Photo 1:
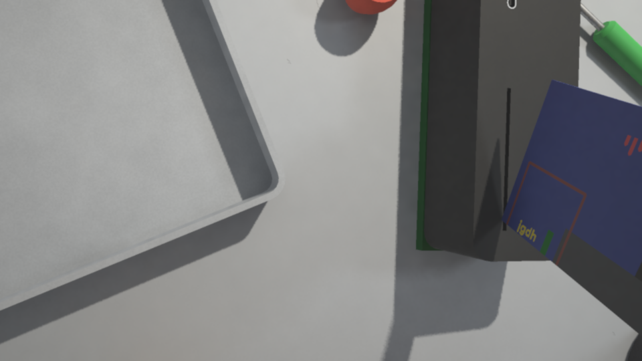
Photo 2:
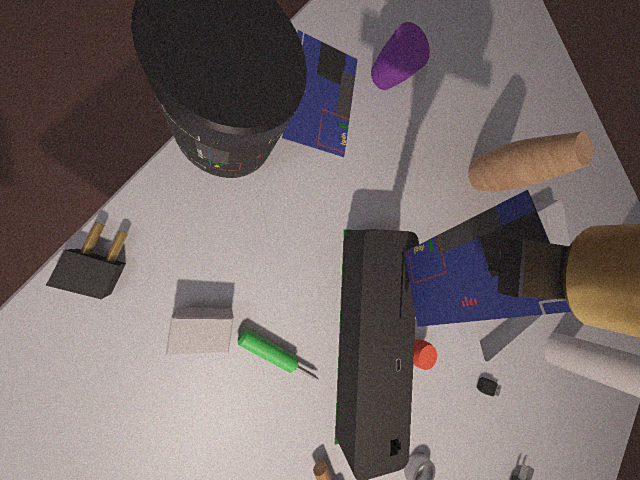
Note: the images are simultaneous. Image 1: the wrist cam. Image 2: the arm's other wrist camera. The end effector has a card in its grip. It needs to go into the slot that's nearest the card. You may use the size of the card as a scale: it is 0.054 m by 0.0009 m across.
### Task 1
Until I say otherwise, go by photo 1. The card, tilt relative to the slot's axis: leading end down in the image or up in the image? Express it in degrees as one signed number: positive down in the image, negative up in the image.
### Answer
-21.8
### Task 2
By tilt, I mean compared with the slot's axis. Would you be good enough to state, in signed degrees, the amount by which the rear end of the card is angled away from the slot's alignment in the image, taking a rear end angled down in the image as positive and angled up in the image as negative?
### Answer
+21.8°
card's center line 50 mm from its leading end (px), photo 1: (634, 213)
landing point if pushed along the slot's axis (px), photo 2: (401, 284)
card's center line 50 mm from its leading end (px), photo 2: (473, 268)
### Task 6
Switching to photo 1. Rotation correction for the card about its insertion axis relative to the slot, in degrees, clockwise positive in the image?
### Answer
-3.4
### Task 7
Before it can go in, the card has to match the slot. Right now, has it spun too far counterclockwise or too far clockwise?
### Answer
clockwise
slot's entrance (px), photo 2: (401, 282)
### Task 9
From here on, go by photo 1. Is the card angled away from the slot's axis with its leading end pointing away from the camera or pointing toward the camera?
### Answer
away
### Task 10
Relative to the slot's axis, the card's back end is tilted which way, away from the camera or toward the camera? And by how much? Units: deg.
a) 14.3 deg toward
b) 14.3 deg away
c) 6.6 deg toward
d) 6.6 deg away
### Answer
c
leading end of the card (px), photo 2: (410, 287)
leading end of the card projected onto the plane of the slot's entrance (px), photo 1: (506, 154)
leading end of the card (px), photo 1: (526, 153)
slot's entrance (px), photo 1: (506, 159)
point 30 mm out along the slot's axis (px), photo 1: (568, 155)
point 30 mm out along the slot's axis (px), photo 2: (430, 290)
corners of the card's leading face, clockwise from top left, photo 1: (550, 83), (552, 83), (504, 216), (502, 216)
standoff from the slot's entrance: 10.5 mm
